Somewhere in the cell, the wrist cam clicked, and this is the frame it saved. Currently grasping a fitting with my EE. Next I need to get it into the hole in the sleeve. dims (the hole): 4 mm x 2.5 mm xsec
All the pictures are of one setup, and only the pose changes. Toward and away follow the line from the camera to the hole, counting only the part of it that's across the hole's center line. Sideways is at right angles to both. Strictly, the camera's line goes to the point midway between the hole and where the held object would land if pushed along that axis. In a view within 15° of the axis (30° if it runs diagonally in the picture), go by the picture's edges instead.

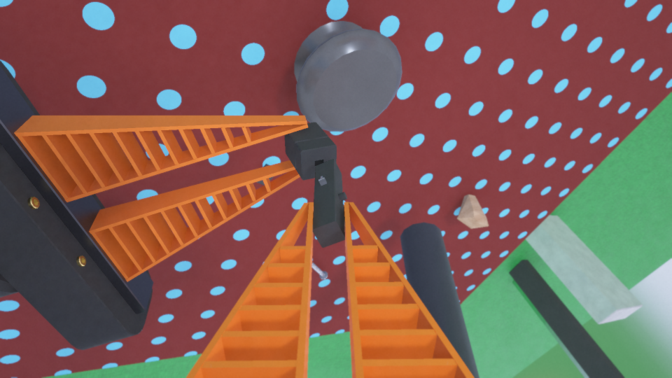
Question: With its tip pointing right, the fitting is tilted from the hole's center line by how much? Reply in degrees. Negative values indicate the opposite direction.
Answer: 16
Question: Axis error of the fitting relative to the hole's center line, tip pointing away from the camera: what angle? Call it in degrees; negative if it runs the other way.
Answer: 14
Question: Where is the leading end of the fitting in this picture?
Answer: (328, 162)
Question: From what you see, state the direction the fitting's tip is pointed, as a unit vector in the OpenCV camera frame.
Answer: [-0.01, -0.52, 0.86]

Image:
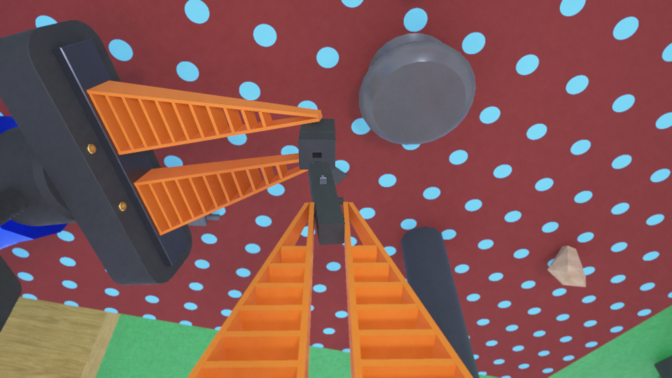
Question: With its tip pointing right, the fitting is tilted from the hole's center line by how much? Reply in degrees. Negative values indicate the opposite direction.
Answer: -7
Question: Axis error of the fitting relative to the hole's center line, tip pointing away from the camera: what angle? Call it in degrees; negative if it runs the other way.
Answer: 1
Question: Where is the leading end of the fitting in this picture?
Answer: (317, 163)
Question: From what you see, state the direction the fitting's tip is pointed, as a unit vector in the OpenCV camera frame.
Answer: [-0.13, -0.50, 0.85]
